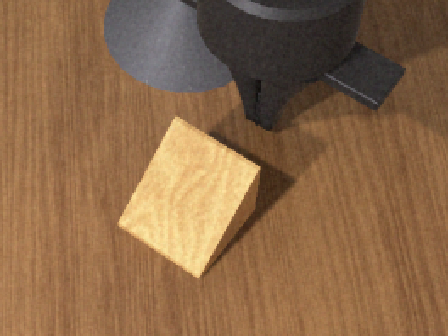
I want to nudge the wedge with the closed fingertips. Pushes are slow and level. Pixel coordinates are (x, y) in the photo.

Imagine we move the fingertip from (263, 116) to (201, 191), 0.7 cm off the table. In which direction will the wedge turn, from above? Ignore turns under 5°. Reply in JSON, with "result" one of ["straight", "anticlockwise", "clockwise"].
{"result": "straight"}
